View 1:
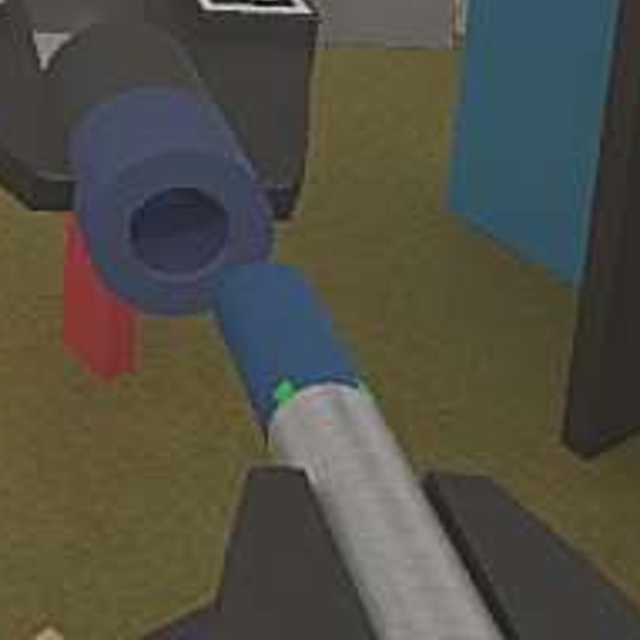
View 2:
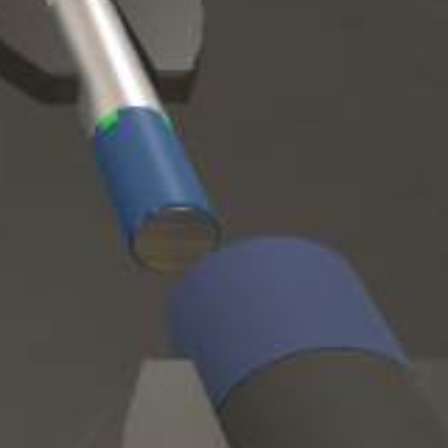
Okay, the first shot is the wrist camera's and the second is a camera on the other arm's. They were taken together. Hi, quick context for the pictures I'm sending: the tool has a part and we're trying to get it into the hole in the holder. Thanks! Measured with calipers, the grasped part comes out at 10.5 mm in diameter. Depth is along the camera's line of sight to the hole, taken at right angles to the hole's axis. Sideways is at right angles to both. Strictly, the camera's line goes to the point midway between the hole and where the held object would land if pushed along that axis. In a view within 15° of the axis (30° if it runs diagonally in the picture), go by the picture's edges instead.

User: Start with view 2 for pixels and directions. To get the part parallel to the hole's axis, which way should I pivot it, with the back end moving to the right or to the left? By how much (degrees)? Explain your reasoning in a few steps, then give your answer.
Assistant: Leading end at (175,241)
30 mm back along its center line: (105,74)
If it were straight, that would be at (103,74)
The difference has a component of 1.4 px to the right
At about 7.14 px/mm, that's 1.4 / 7.14 = 0.2 mm
Its back end leans asin(0.2 / 30) = 0° that way
Answer: 0 deg
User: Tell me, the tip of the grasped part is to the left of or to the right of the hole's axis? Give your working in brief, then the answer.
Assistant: Leading end at (175,241), hole at (262,313)
Gap along the axis ≈ 10.1 mm
Pushed straight in, it lands at (207,315)
Its miss has a component of 51.0 px to the left
Scale that way ≈ 9.52 px/mm
Offset = 51.0 / 9.52 = 5.4 mm
Answer: Left
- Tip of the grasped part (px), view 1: (263,303)
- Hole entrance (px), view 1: (180,235)
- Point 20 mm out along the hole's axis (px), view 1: (238,368)
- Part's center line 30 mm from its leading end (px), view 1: (386,560)
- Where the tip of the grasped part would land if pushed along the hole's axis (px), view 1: (232,240)
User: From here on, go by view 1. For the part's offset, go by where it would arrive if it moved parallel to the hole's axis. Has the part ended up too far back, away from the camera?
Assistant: Yes
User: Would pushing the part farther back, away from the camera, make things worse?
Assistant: Yes
